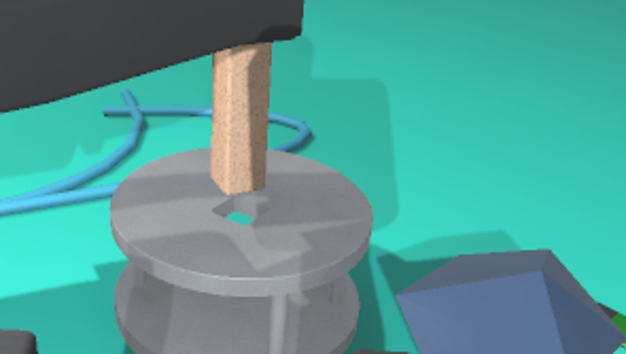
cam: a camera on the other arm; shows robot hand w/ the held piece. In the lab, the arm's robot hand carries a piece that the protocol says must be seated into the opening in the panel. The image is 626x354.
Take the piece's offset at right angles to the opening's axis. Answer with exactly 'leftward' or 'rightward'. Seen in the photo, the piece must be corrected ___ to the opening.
rightward
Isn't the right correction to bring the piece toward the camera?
No
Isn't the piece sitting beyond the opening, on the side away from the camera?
No
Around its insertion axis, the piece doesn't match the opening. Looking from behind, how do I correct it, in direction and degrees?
Counter-clockwise by 29°
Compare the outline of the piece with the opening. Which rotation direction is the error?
Clockwise
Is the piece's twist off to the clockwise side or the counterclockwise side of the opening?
clockwise
